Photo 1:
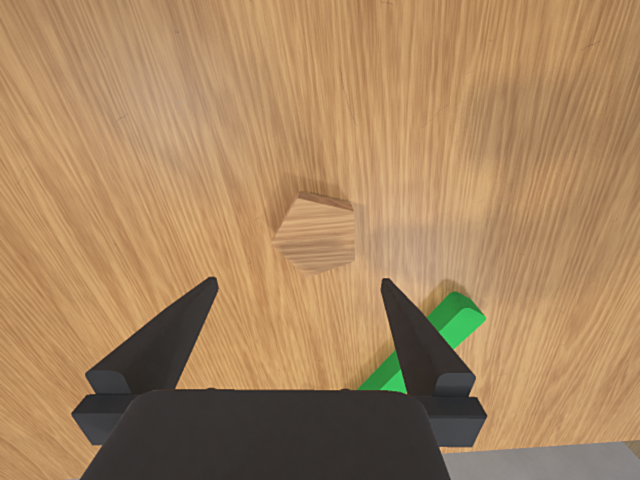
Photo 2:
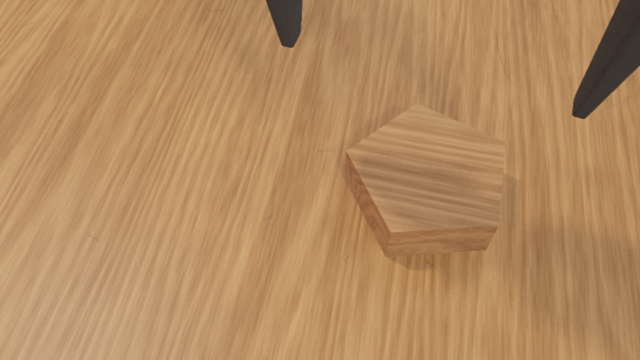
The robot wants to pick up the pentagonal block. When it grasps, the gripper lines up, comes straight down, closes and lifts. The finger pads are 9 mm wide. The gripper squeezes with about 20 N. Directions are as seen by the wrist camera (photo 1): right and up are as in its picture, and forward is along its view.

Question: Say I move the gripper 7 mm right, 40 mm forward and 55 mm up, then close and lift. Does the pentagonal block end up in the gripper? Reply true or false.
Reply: false

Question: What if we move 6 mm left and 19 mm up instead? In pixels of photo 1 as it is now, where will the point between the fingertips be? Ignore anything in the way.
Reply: (288, 247)

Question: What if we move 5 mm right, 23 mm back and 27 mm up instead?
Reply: (307, 230)
